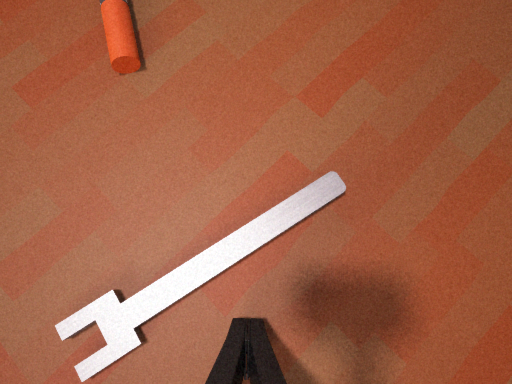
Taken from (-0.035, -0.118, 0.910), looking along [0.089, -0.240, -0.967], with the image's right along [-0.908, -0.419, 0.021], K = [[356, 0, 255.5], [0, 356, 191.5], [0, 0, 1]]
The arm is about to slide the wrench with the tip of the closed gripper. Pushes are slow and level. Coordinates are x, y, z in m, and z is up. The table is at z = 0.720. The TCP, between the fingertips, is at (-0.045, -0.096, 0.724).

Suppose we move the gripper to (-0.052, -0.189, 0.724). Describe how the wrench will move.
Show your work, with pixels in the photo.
The push goes from (247, 336) to (332, 177).
In the photo, it goes mostly up.
The center of mass is at (202, 268).
The push's line passes right of the center of mass.
Pushing up, right of the center of mass, turns it counterclockwise.
Answer: It slides, and turns counterclockwise by about 10° (seen from above).

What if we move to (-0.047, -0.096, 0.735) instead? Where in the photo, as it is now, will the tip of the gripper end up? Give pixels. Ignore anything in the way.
(251, 341)

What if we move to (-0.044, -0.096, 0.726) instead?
(246, 336)

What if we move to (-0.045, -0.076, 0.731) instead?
(228, 381)

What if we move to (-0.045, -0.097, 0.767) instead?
(248, 348)
